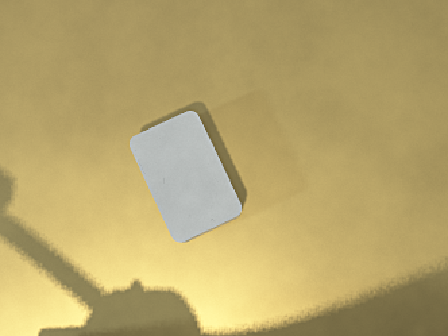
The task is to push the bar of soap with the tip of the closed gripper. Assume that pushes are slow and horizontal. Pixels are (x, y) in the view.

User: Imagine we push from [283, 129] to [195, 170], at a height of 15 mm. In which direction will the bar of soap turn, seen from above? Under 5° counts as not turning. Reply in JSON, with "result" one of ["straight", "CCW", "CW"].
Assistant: {"result": "straight"}
